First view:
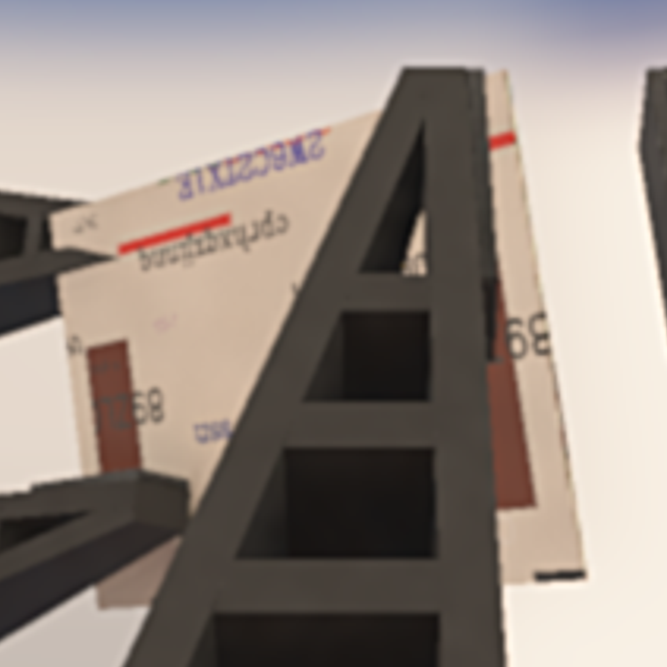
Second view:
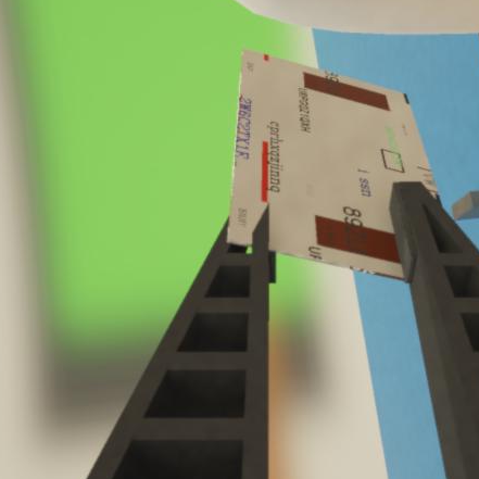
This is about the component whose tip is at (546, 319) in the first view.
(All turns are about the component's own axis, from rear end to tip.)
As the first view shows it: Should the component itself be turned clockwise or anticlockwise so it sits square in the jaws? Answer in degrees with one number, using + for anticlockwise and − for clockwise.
-17

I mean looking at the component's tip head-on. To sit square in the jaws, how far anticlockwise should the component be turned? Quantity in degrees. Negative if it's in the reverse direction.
-17

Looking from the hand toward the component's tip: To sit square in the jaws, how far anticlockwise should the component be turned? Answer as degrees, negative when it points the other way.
17
